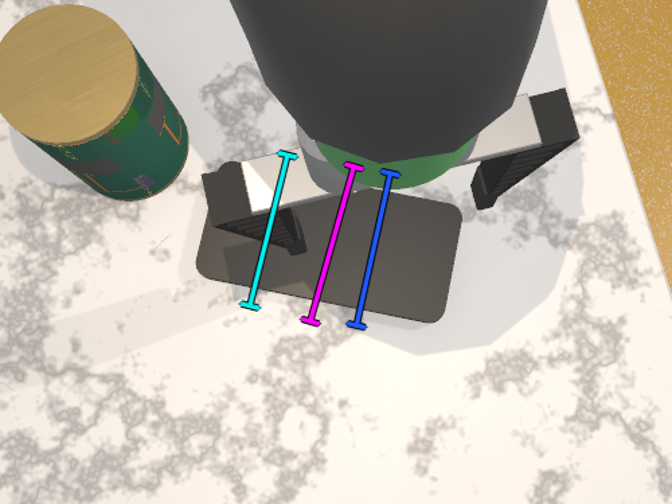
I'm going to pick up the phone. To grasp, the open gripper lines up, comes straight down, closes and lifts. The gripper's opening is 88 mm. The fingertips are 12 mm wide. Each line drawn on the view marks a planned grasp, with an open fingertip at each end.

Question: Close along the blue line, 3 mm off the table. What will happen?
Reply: It's held firmly, and lifts cleanly.
